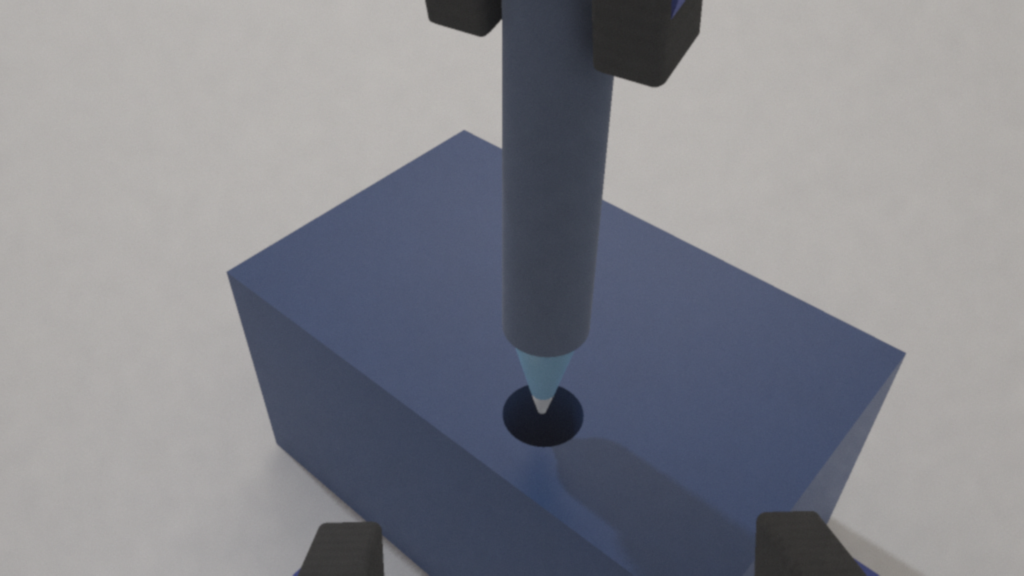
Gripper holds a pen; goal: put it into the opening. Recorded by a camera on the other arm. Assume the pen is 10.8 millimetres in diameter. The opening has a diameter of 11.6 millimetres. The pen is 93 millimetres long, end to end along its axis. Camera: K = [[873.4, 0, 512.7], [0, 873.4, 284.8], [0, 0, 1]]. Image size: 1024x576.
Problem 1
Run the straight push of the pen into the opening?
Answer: Not yet. Shift the pen 2.8 mm further from the camera. Then push it straight in.
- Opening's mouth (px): (543, 414)
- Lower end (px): (541, 410)
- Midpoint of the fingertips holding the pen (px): (560, 28)
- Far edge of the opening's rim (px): (544, 383)
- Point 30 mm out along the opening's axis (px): (550, 254)
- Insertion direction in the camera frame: [-0.01, 0.73, 0.68]
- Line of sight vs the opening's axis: 39°
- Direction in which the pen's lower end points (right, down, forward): [-0.01, 0.73, 0.68]
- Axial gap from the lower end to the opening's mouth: 4.3 mm
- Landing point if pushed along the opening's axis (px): (541, 429)
